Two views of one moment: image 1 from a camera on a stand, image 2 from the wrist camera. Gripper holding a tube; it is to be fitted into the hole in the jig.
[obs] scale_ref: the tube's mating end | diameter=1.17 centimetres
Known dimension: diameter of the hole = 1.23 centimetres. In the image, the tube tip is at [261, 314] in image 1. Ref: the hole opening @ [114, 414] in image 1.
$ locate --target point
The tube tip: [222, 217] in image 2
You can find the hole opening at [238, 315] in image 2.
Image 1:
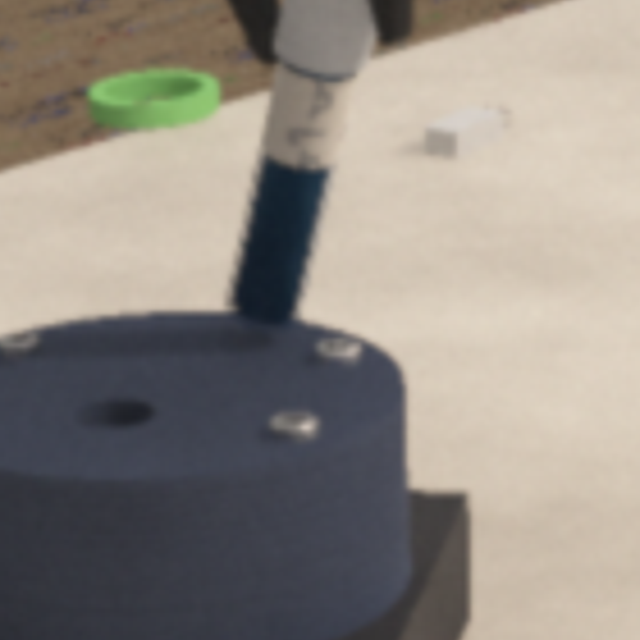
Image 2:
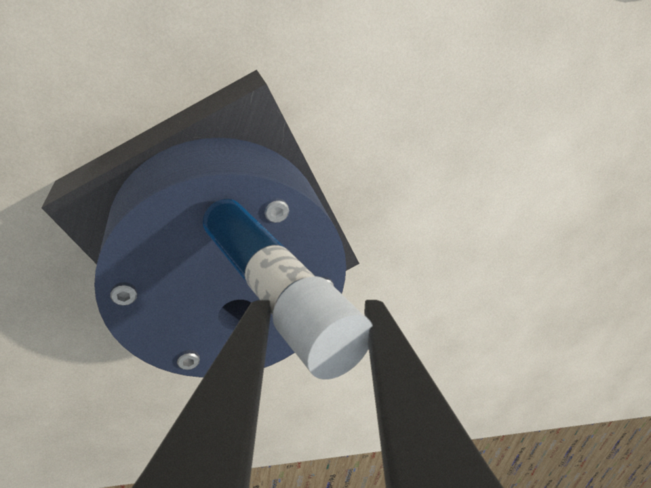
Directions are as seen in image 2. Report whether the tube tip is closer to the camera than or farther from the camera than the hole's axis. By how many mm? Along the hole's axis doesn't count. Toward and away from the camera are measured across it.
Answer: 37 mm closer
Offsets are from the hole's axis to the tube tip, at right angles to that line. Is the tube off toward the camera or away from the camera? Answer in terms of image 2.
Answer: toward the camera
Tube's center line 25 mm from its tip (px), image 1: [294, 169]
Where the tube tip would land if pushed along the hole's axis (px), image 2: [221, 210]
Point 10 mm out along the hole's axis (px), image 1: [110, 349]
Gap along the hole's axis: 4 mm
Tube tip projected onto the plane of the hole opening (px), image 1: [262, 340]
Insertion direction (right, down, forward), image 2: [-0.26, -0.51, 0.82]
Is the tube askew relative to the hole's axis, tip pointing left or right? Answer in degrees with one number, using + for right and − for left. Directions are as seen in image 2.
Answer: -17
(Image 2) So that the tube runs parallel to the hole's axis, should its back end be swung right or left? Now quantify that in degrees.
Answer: 17 deg left
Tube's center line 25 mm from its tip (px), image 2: [263, 261]
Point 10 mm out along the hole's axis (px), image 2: [241, 336]
